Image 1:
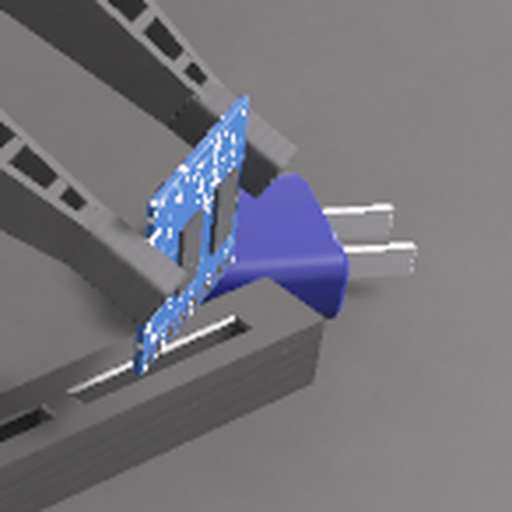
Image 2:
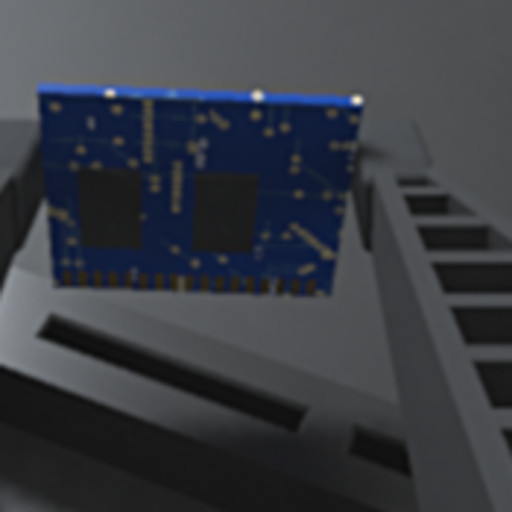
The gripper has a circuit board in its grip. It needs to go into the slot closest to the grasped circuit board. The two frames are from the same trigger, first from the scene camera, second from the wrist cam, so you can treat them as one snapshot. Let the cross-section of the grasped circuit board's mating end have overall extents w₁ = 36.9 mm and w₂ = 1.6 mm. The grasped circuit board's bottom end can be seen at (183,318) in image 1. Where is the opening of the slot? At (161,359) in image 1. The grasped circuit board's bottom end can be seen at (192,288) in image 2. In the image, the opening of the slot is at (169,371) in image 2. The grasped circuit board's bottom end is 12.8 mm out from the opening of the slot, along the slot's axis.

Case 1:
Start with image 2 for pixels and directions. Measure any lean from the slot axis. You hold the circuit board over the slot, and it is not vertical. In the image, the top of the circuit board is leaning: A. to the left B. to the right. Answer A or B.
B
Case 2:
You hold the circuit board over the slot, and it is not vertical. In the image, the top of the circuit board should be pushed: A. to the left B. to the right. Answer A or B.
A
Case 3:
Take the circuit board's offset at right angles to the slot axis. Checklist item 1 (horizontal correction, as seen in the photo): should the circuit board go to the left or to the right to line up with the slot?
Left
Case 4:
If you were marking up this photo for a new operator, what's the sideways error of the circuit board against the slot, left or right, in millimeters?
Right, 3 mm
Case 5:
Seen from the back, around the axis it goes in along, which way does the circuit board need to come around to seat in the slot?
Clockwise
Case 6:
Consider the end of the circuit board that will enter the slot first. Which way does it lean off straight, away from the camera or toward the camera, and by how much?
Away from the camera, 3°
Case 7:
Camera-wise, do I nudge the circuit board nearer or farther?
nearer
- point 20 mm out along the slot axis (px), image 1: (175,268)
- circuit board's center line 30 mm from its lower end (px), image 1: (196,177)
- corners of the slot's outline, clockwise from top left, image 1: (71,391), (234,318), (248,328), (85,401)
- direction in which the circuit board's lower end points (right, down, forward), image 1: [0.04, 0.78, 0.63]
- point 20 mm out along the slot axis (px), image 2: (166,275)
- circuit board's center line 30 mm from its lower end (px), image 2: (199,130)
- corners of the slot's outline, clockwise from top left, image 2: (52,316), (306,409), (297,431), (39,335)
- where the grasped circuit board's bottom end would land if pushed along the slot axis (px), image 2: (193,348)
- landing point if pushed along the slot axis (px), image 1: (173,375)
